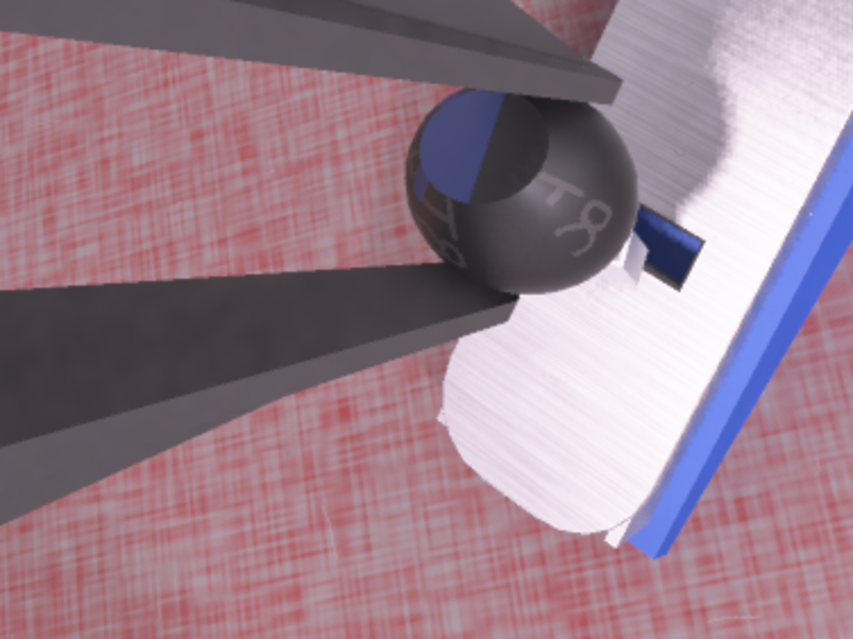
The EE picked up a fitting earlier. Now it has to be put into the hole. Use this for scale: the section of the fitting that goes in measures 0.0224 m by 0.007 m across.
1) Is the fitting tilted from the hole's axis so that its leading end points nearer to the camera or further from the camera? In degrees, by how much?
Further, 12°
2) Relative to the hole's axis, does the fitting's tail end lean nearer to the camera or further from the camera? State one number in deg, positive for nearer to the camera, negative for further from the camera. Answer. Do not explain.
12
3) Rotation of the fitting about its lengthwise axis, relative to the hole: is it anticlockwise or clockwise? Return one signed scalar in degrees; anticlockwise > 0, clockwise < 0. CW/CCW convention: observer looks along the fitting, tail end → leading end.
18
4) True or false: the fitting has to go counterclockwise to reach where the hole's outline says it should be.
False.
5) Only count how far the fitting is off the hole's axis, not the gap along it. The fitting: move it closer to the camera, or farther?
Closer
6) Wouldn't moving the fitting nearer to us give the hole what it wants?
Yes
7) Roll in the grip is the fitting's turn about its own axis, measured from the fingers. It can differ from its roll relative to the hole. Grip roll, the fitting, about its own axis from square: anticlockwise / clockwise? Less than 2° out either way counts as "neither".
Anticlockwise
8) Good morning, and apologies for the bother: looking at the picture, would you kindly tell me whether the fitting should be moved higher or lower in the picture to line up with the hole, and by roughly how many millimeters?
Higher, by 3.3 mm
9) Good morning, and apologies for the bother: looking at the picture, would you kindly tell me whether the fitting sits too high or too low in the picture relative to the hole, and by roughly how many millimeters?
Too low, by 3.3 mm
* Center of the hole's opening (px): (637, 234)
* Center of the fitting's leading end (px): (589, 256)
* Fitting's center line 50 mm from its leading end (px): (502, 165)
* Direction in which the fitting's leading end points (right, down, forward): [0.19, 0.33, 0.92]
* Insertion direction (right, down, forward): [0.37, 0.00, 0.93]
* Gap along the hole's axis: 18.0 mm
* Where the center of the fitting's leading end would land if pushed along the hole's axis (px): (626, 251)
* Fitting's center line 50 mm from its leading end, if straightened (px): (443, 277)
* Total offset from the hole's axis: 4.4 mm
